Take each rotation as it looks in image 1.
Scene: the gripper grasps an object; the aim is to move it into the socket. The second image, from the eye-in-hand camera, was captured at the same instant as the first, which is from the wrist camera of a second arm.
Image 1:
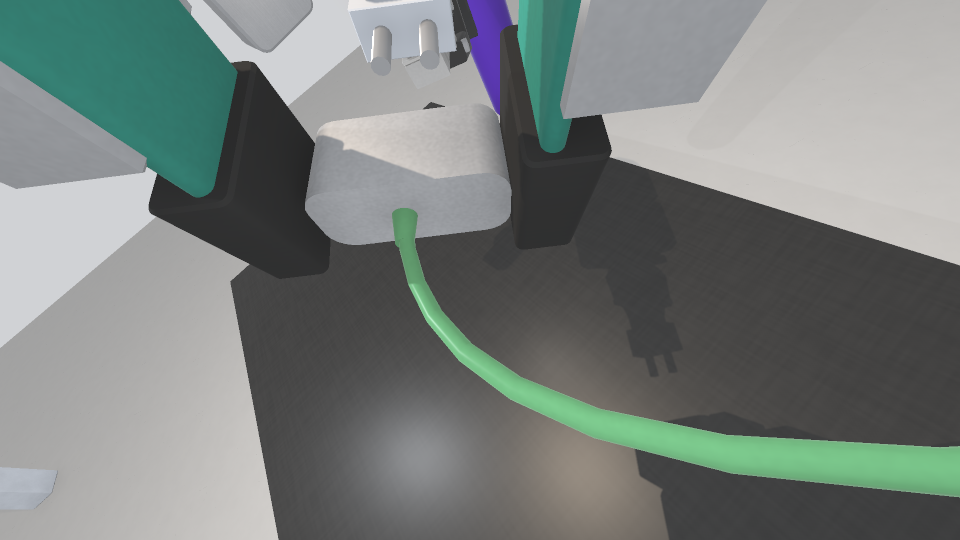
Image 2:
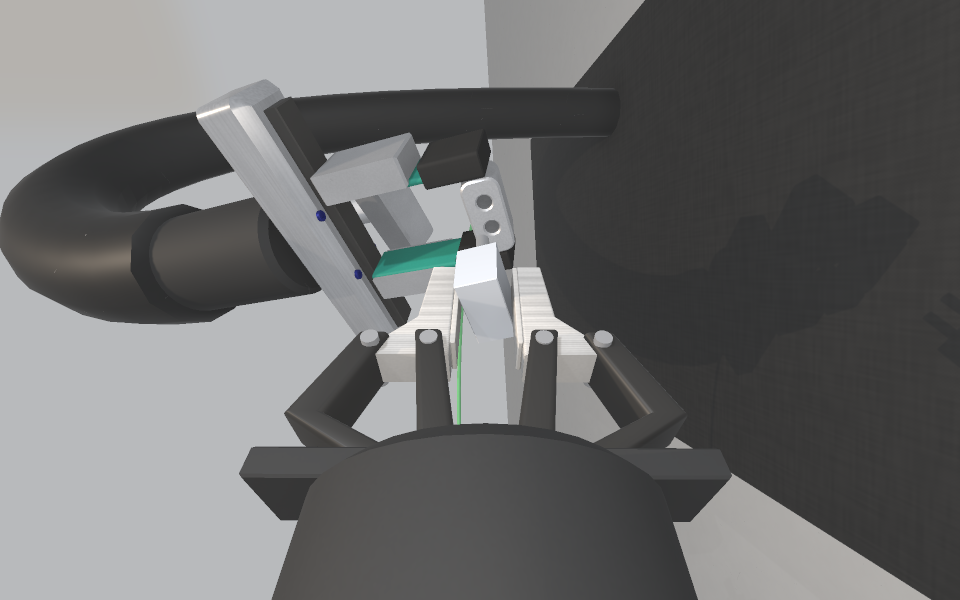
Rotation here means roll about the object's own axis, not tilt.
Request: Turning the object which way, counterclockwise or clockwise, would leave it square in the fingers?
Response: counterclockwise

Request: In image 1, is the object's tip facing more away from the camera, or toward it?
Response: toward
